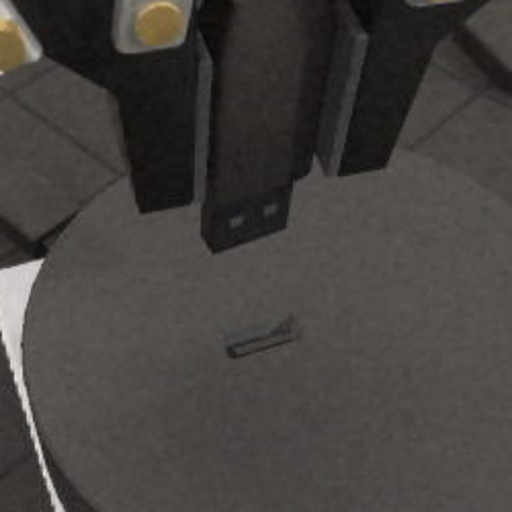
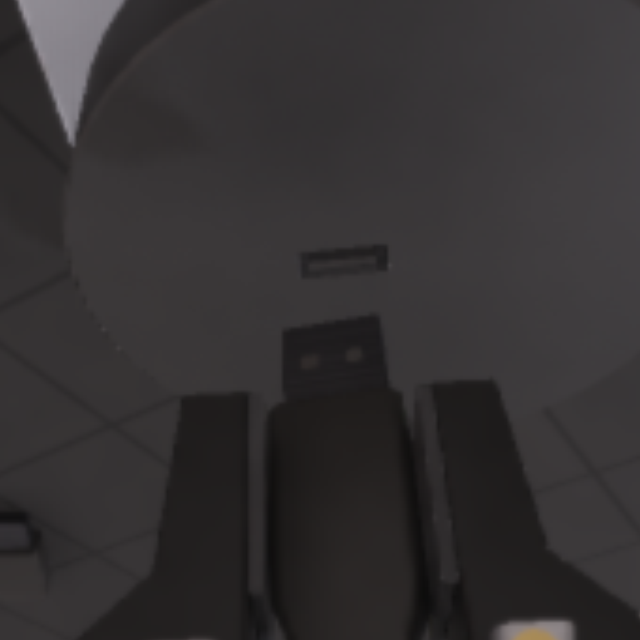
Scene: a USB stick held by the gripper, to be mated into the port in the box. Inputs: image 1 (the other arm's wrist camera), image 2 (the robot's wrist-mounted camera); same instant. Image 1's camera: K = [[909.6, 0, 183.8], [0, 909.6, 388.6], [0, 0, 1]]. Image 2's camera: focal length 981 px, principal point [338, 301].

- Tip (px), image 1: [243, 232]
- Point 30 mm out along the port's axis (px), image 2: [356, 441]
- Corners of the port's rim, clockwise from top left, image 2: [294, 253], [387, 244], [389, 270], [299, 279]
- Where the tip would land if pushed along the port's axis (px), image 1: [237, 309]
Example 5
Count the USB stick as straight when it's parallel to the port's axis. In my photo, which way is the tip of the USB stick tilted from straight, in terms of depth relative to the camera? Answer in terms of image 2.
Toward the camera
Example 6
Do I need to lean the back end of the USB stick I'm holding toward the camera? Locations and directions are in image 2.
Yes.
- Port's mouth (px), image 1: [261, 336]
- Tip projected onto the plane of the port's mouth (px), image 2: [326, 231]
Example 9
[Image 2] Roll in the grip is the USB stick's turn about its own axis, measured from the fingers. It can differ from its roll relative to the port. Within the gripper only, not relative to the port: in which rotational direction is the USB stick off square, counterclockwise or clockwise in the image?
Counterclockwise
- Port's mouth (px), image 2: [342, 262]
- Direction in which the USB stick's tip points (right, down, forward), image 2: [-0.06, -0.76, 0.64]
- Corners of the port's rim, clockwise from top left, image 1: [218, 334], [292, 313], [305, 337], [230, 360]
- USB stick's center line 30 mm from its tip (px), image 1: [260, 60]
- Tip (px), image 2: [332, 331]
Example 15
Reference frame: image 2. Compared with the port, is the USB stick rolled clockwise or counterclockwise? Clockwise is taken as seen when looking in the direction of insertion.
Counterclockwise
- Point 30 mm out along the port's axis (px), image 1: [276, 197]
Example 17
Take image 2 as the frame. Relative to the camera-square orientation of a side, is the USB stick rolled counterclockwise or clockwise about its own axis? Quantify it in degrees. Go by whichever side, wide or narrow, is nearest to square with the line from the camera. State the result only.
Counterclockwise, 8.5°
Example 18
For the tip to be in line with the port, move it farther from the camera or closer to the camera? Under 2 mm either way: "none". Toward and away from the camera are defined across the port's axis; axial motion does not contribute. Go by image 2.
Farther
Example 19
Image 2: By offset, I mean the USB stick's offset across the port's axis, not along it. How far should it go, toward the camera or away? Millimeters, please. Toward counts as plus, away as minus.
-6.1 mm
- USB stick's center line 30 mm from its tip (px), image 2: [349, 560]
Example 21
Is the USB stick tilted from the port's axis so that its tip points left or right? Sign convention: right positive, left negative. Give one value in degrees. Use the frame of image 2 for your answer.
-0.3
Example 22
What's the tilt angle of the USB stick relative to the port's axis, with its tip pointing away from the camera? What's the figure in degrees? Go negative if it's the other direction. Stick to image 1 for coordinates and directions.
+2.2
